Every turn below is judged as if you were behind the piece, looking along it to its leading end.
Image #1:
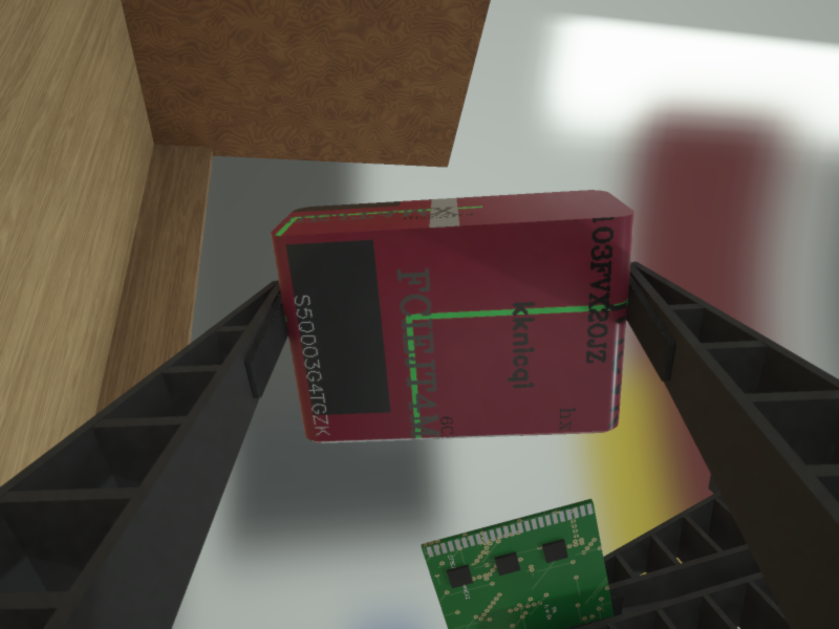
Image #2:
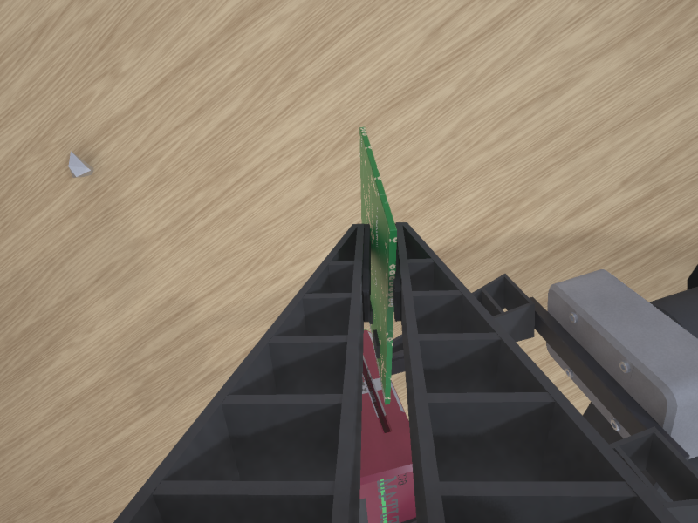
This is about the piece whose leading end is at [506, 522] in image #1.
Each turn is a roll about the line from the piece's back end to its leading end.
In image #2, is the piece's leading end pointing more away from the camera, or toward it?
Away
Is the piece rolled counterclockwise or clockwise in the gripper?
Counterclockwise
